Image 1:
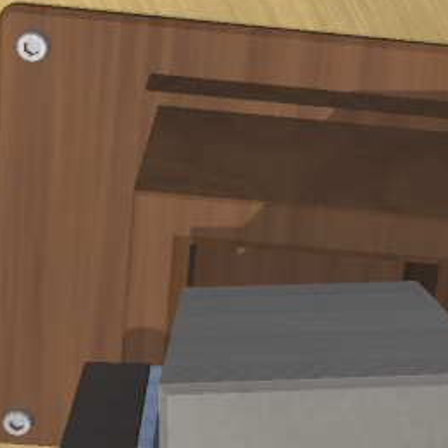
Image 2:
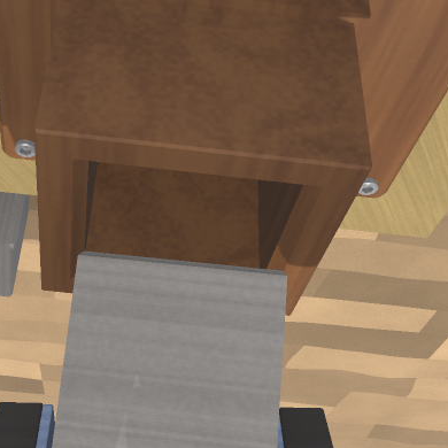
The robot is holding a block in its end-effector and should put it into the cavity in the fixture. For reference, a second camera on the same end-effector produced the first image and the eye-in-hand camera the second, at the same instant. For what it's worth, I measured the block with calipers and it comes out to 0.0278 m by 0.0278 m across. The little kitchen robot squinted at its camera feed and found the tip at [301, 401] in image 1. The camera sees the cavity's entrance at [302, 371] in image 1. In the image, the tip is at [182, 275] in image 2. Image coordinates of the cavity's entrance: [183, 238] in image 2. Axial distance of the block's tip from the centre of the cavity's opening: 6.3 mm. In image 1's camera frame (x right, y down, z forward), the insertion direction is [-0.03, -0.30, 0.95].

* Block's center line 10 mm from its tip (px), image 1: [307, 425]
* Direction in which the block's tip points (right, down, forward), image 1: [-0.08, 0.06, 1.00]
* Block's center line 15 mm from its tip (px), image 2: [172, 378]
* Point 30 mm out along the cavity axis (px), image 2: [173, 432]
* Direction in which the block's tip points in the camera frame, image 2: [0.11, -0.96, 0.27]
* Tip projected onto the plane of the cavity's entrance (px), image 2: [184, 239]
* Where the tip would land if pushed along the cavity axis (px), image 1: [300, 370]
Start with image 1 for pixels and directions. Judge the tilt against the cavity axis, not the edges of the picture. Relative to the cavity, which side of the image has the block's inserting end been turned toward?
Left
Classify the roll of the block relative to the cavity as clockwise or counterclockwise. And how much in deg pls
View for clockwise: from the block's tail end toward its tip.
Counterclockwise, 6°
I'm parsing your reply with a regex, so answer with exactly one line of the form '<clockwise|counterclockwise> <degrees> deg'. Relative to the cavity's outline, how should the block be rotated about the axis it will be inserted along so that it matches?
clockwise 6 deg
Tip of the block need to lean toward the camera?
Yes
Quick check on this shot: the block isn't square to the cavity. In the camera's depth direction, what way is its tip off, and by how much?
Away from the camera, 20°
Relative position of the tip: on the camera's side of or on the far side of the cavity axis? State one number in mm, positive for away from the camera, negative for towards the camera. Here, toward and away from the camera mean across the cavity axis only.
-0.2
